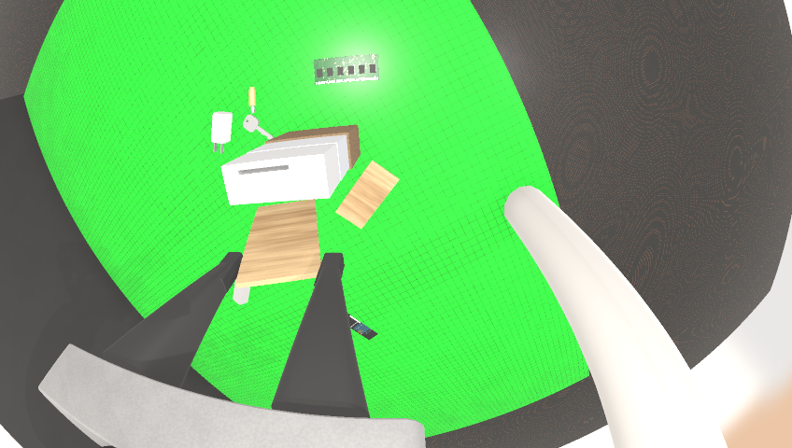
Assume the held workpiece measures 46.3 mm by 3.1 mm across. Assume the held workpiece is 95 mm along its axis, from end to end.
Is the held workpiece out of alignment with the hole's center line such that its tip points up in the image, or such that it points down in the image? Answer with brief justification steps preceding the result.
Tip at (286,204)
50 mm back along its center line: (282,236)
If it were straight, that would be at (261,233)
The difference has a component of 4.3 px down in the image
At about 1.43 px/mm, that's 4.3 / 1.43 = 3.0 mm
Its back end leans asin(3.0 / 50) = 3° that way, so its tip points up in the image
Final answer: Up

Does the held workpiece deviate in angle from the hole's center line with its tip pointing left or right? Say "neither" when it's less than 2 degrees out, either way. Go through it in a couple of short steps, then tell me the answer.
Tip at (286,204)
50 mm back along its center line: (282,236)
If it were straight, that would be at (261,233)
The difference has a component of 19.4 px right
At about 1.4 px/mm, that's 19.4 / 1.4 = 13.9 mm
Its back end leans asin(13.9 / 50) = 16° that way, so its tip points left
Final answer: Left

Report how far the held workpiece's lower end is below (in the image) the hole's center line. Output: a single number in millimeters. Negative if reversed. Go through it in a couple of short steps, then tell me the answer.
Tip at (286,204), hole at (262,170)
Gap along the axis ≈ 11.0 mm
Pushed straight in, it lands at (291,199)
Its miss has a component of 30.5 px down in the image
Scale that way ≈ 1.18 px/mm
Offset = 30.5 / 1.18 = 25.8 mm
Final answer: 25.8

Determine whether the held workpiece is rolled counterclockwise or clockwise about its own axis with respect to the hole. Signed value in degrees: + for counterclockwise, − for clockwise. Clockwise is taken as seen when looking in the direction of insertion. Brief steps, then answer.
Across its tip, its midline runs from (258,208) to (315,200)
Matched to the hole, that would run from (258,209) to (315,199)
So it's rolled about 2° clockwise
Final answer: -2

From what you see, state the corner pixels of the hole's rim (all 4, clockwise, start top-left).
(237,171), (287,165), (288,169), (238,175)

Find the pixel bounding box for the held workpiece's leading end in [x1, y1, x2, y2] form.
[257, 198, 315, 210]
